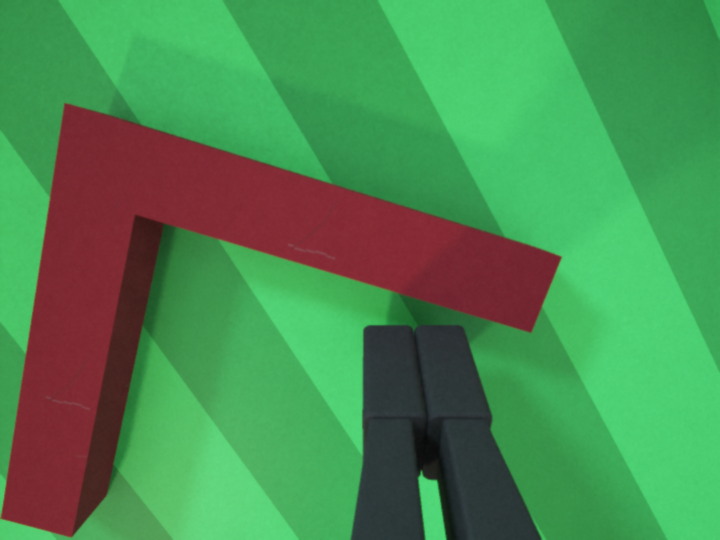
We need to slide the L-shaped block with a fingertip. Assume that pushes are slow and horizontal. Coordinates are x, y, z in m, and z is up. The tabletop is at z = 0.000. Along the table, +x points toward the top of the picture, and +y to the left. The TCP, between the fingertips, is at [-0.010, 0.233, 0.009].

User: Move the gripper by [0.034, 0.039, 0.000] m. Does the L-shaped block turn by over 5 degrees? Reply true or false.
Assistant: true
